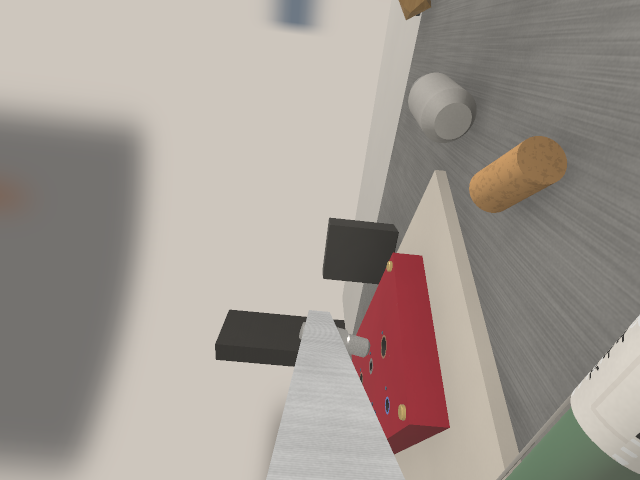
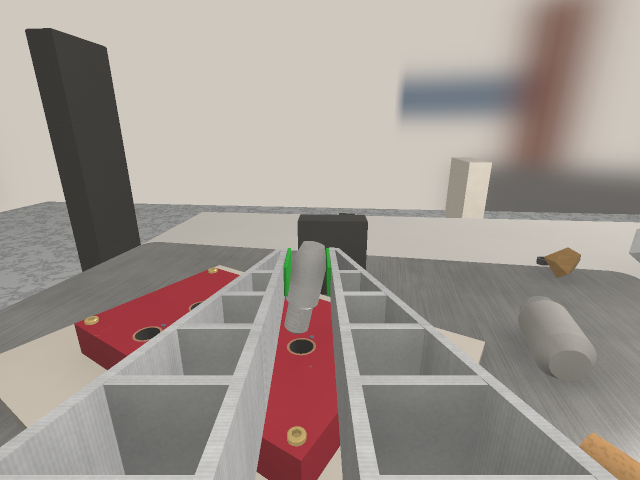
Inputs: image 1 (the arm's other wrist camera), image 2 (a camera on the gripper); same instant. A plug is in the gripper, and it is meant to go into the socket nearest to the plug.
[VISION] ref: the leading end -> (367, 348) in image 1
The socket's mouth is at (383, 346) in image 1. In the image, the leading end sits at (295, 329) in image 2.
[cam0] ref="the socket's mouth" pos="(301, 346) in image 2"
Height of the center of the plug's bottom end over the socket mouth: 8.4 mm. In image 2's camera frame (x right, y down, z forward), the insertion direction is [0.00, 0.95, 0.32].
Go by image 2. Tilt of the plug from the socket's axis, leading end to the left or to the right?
left
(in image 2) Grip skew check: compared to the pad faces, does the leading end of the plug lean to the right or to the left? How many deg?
left, 11.8 deg
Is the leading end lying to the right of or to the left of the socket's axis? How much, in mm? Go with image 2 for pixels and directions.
left, 2.3 mm
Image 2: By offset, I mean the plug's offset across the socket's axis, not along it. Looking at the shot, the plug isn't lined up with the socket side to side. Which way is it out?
Left
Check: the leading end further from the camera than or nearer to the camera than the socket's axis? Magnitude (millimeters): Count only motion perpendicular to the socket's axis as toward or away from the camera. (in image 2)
further, 0.2 mm
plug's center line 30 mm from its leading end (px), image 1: (315, 334)
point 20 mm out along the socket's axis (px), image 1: (347, 343)
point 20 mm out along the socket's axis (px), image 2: (300, 304)
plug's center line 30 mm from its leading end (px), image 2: (309, 263)
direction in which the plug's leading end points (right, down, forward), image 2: [-0.21, 0.93, 0.31]
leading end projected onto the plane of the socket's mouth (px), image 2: (295, 346)
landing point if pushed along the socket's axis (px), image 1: (382, 350)
